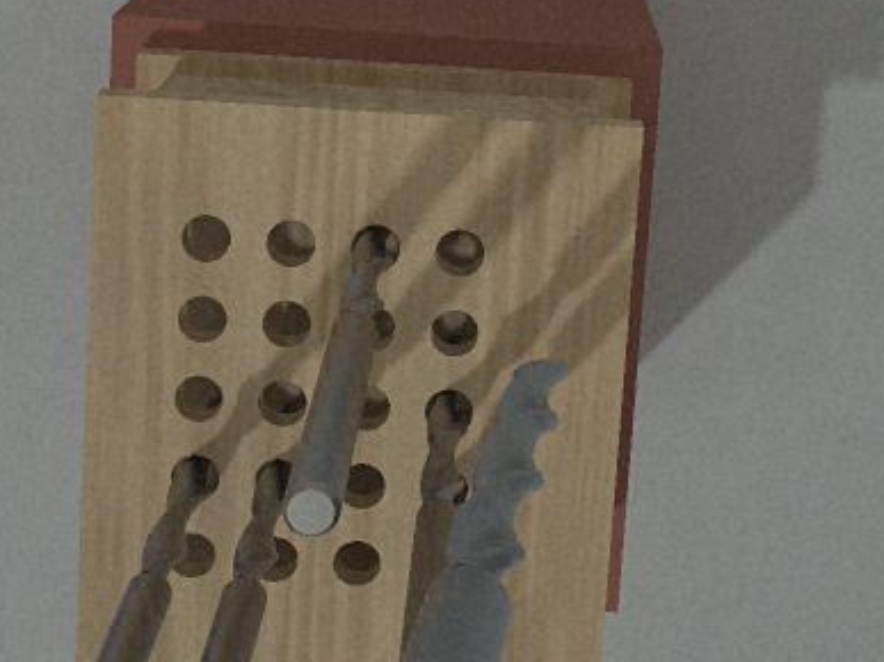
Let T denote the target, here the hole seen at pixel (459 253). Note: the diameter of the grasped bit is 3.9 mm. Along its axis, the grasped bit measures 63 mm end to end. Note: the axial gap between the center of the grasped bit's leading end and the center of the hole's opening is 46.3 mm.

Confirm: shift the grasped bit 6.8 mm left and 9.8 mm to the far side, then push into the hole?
No. Swing the grasped bit's back end 6 degrees right and 8 degrees to the far side, pivoting on its leading end. Then make that move, and push it straight in.
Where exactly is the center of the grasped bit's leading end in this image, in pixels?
(541, 372)
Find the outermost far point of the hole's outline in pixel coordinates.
(458, 276)
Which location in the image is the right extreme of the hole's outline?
(484, 254)
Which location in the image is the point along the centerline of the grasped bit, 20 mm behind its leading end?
(507, 484)
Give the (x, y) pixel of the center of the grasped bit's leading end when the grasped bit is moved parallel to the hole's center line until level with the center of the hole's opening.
(535, 156)
